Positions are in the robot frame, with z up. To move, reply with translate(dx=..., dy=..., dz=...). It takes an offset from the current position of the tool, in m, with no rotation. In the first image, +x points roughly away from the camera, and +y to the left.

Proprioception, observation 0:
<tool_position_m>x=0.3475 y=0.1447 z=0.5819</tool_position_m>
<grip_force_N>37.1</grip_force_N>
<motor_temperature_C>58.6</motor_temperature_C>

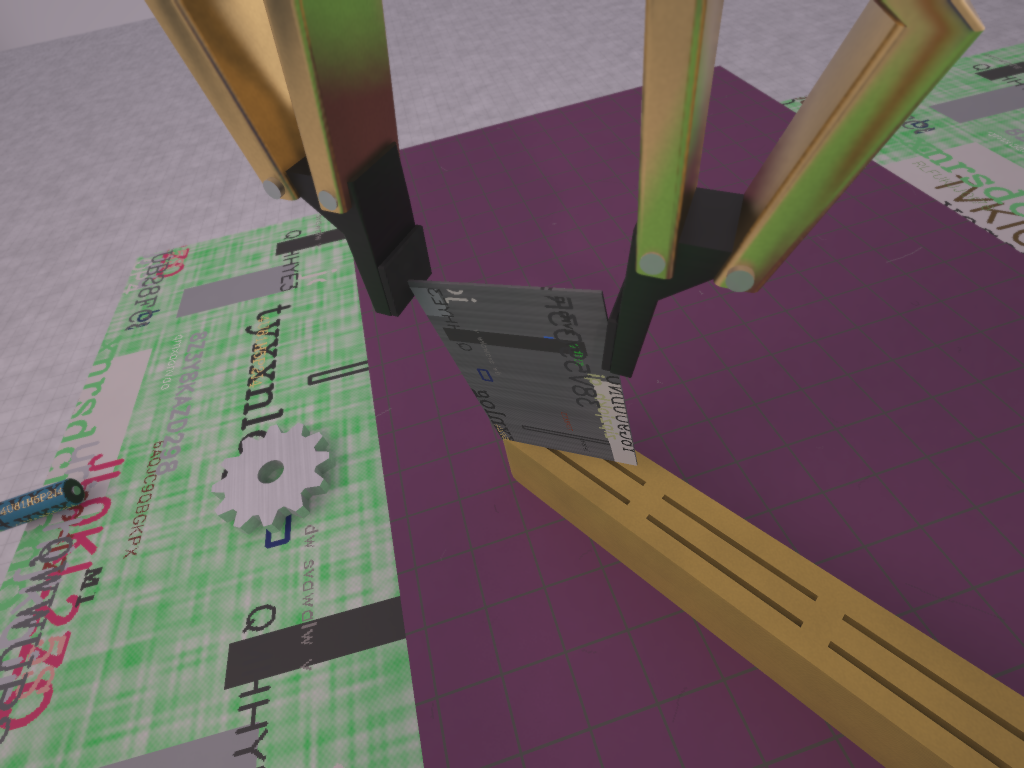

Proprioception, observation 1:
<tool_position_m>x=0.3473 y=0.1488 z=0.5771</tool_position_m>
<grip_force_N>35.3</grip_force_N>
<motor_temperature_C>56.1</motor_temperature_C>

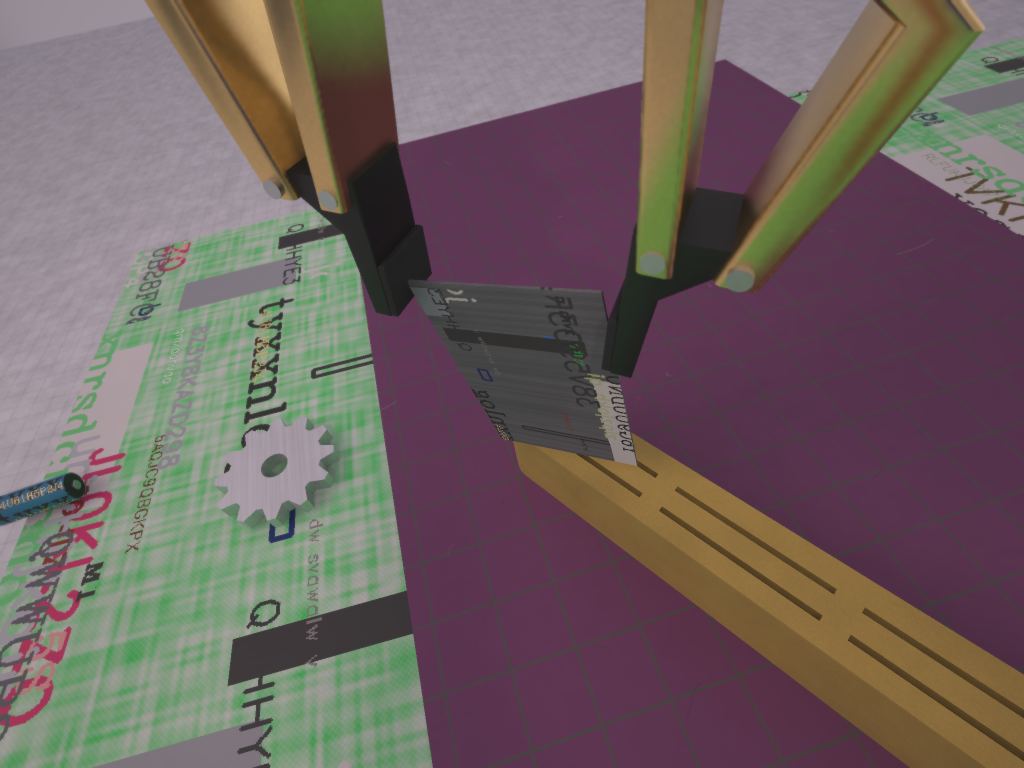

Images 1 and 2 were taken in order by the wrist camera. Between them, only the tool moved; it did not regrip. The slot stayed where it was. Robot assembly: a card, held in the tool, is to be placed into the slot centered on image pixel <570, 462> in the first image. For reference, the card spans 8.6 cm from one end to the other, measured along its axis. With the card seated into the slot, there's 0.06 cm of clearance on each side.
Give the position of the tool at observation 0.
x=0.3475 y=0.1447 z=0.5819
